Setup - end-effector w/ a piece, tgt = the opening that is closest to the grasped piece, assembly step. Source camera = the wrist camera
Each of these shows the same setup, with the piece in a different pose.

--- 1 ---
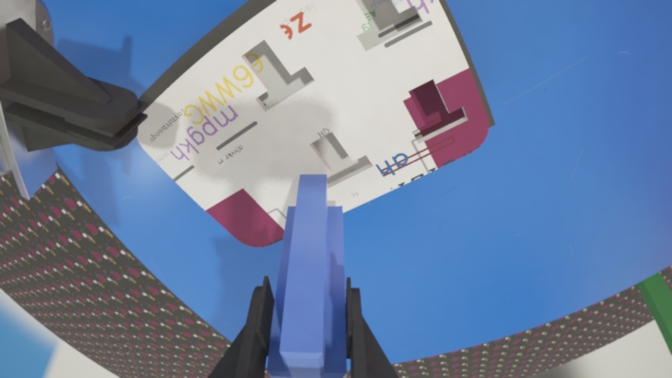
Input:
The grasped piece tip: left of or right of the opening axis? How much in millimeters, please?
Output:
8.2 mm left
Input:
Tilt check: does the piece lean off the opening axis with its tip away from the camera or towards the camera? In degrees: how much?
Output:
2° towards
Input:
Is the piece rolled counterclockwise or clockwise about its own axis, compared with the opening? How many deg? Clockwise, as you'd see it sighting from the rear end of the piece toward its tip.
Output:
32° clockwise
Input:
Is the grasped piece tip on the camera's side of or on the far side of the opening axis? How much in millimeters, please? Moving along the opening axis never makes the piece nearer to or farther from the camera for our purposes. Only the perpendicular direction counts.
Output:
10.5 mm to the far side
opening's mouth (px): (335, 158)

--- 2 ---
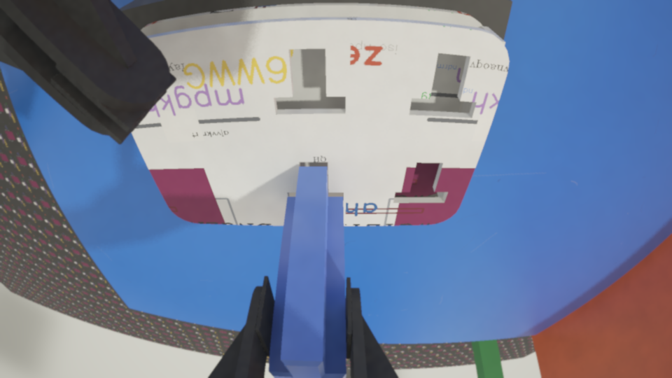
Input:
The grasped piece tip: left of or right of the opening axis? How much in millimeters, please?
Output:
0.0 mm
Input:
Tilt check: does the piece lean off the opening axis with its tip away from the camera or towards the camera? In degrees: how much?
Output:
0°
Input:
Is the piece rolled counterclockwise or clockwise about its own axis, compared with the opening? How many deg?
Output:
0°
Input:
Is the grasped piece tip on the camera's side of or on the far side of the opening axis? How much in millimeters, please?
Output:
0.0 mm
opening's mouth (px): (314, 183)

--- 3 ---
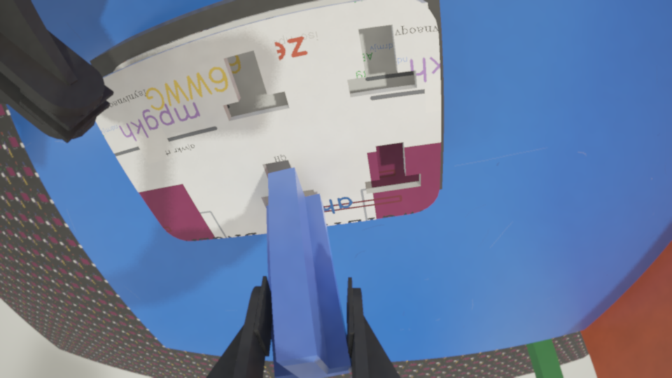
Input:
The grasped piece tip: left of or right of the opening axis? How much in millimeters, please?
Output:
2.7 mm right
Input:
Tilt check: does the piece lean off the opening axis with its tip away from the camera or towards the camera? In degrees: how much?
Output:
2° towards
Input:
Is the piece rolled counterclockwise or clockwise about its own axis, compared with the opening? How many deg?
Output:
0°
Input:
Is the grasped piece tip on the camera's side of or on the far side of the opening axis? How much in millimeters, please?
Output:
1.4 mm to the camera's side
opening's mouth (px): (283, 184)

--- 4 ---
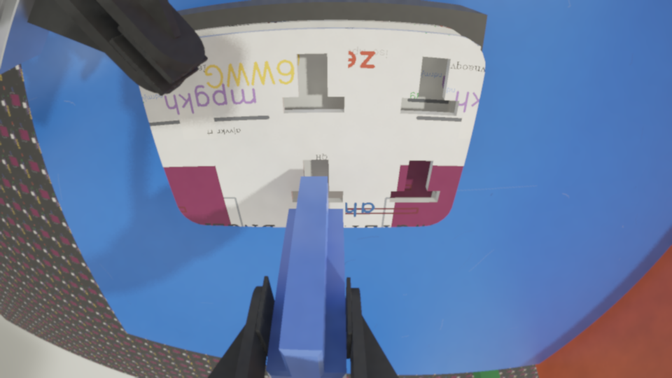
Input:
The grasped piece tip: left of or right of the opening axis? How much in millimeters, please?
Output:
0.0 mm
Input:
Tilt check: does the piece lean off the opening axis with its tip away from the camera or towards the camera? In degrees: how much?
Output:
0°
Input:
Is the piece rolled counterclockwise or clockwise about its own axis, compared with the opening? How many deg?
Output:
0°
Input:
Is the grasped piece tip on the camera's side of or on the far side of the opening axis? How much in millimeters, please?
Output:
0.0 mm
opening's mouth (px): (316, 182)

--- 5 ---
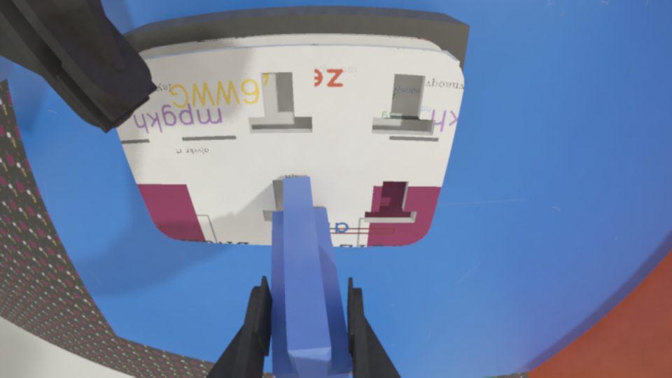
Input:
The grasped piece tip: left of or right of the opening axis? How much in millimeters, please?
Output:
4.3 mm right
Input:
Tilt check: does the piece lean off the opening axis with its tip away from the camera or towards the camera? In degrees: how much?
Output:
2° away
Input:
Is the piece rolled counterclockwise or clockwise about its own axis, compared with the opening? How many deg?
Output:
0°
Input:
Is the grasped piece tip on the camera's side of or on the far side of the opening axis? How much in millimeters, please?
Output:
4.7 mm to the camera's side
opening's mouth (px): (287, 202)
